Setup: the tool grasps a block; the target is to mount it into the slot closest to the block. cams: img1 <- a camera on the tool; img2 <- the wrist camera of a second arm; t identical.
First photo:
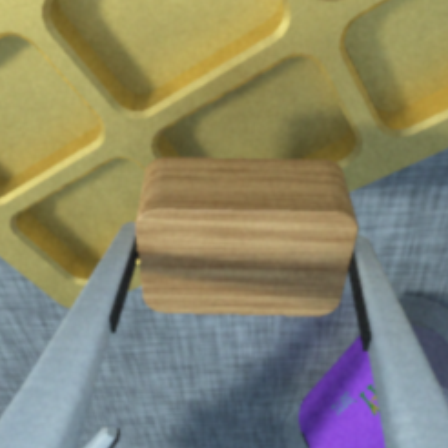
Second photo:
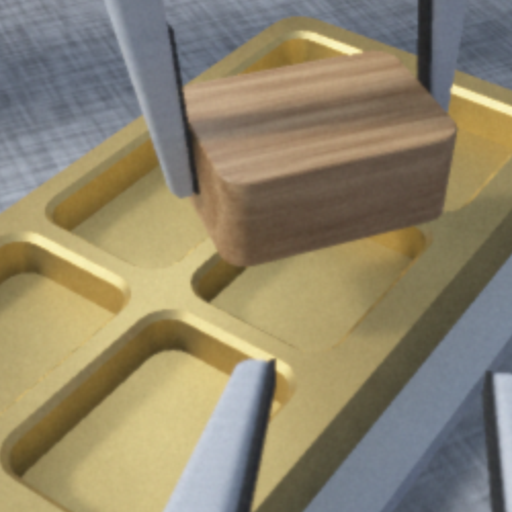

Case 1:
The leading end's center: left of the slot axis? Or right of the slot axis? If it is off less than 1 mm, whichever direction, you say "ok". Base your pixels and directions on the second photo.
Left
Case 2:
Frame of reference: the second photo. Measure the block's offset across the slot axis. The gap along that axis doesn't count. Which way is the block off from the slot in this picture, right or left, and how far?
Left, 2.2 mm
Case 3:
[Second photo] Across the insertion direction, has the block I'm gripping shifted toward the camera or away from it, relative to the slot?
It has shifted toward the camera.
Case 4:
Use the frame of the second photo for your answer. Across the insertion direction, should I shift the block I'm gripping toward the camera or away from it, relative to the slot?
I should shift it away from the camera.
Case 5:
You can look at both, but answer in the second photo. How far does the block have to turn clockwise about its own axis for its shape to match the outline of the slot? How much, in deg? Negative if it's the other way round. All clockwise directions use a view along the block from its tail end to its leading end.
-33
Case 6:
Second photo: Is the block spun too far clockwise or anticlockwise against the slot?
clockwise
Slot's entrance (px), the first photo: (256, 147)
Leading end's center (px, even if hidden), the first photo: (241, 212)
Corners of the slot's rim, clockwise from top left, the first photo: (147, 142), (308, 49), (364, 152), (215, 222)
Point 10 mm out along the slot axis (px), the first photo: (257, 164)
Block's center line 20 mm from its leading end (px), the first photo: (243, 258)
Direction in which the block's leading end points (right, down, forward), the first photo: [0.03, -0.67, 0.74]
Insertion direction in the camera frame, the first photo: [0.03, -0.67, 0.74]
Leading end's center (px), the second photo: (310, 193)
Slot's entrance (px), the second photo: (315, 257)
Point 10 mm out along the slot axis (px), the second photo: (317, 229)
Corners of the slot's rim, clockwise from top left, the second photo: (185, 286), (310, 175), (436, 230), (322, 355)
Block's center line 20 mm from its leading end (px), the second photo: (314, 125)
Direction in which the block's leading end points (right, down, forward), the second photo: [-0.04, 0.67, 0.74]
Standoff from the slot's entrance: 27.6 mm
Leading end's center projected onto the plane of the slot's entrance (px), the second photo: (306, 276)
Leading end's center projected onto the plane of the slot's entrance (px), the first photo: (239, 161)
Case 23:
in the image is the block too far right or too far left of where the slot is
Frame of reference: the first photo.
too far left
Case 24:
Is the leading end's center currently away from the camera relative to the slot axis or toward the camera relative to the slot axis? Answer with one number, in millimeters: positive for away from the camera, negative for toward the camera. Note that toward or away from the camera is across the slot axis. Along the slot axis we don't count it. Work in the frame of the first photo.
5.5
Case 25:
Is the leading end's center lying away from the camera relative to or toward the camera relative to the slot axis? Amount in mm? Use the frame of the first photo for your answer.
Away, 5.5 mm
